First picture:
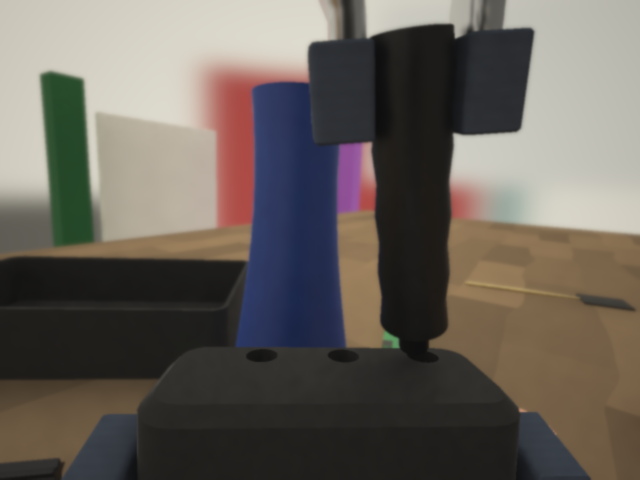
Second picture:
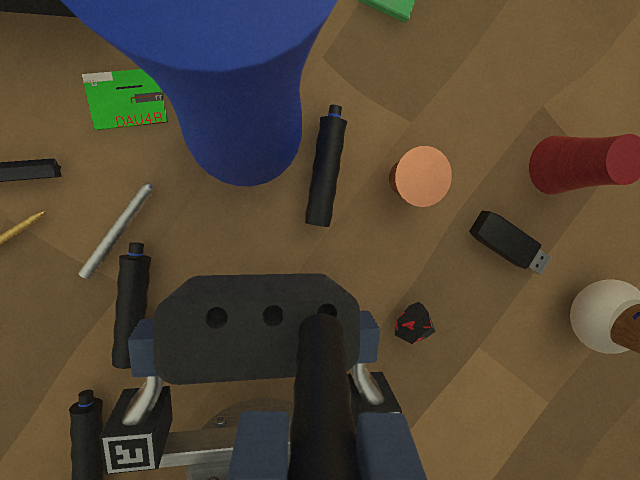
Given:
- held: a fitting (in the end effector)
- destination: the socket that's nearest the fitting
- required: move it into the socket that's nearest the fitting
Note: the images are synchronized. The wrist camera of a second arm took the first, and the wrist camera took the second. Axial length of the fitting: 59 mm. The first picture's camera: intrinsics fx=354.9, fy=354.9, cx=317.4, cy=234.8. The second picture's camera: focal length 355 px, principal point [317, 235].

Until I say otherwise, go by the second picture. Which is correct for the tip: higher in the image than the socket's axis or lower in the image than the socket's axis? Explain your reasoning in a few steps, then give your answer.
Tip at [320, 320], socket at [327, 313]
Gap along the axis ≈ 2.8 mm
Pushed straight in, it lands at [319, 318]
Its miss has a component of 4.3 px toward the bottom of the picture
Scale that way ≈ 3.06 px/mm
Offset = 4.3 / 3.06 = 1.4 mm
So: lower
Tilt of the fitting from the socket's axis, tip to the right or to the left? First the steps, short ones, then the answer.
Tip at [320, 320]
30 mm back along its center line: [322, 391]
If it were straight, that would be at [343, 356]
The difference has a component of 19.8 px to the left
At about 4.2 px/mm, that's 19.8 / 4.2 = 4.7 mm
Its tail end leans asin(4.7 / 30) = 9° that way, so its tip points to the right
So: right
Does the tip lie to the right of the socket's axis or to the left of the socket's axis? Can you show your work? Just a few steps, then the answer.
Tip at [320, 320], socket at [327, 313]
Gap along the axis ≈ 2.8 mm
Pushed straight in, it lands at [319, 318]
Its miss has a component of 7.9 px to the left
Scale that way ≈ 3.04 px/mm
Offset = 7.9 / 3.04 = 2.6 mm
So: left
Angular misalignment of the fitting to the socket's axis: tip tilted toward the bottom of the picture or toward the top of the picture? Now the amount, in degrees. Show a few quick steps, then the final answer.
Tip at [320, 320]
30 mm back along its center line: [322, 391]
If it were straight, that would be at [343, 356]
The difference has a component of 36.4 px toward the bottom of the picture
At about 4.21 px/mm, that's 36.4 / 4.21 = 8.6 mm
Its tail end leans asin(8.6 / 30) = 17° that way, so its tip points toward the top of the picture
So: 17 degrees up
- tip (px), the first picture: [413, 345]
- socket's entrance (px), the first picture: [422, 356]
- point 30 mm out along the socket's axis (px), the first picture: [429, 217]
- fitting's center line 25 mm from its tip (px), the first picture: [412, 237]
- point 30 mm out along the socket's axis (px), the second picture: [351, 345]
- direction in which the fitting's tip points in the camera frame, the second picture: [0.00, -0.33, 0.94]
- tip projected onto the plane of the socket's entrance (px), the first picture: [413, 358]
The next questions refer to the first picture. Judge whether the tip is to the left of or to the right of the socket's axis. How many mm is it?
1.9 mm left
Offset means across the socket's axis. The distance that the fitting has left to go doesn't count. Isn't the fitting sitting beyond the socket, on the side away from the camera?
No
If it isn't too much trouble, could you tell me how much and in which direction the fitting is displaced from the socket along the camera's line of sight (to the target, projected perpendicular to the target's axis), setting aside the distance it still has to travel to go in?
2.2 mm toward the camera
